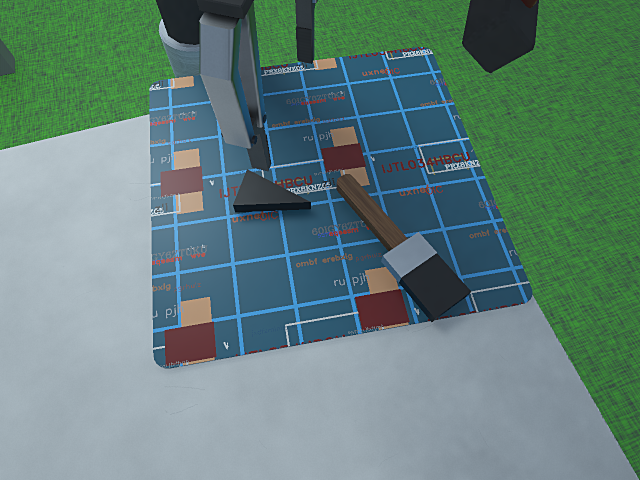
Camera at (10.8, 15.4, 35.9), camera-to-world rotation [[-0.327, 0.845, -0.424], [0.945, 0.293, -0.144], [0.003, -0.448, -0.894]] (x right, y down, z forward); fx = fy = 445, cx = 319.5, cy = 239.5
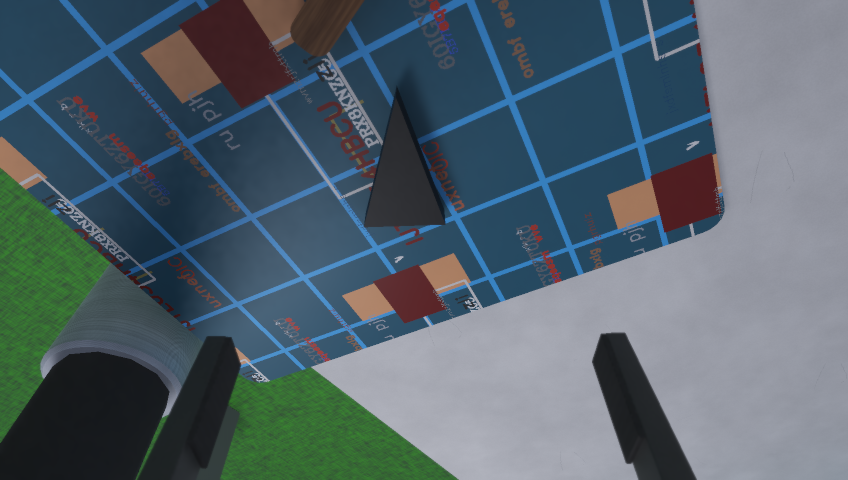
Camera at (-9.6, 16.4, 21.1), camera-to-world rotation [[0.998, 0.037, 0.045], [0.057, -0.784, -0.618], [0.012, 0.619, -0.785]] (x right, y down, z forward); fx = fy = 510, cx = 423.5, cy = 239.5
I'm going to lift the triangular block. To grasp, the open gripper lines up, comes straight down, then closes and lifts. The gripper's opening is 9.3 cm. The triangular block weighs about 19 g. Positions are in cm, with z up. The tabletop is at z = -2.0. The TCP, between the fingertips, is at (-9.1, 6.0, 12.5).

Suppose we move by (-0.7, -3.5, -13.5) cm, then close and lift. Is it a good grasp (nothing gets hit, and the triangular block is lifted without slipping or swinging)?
Yes.
